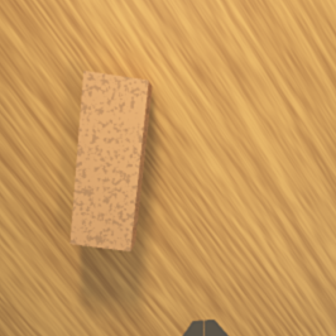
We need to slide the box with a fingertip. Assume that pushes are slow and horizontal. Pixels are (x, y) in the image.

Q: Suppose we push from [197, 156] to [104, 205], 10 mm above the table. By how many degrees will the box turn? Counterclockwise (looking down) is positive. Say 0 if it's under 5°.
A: -27
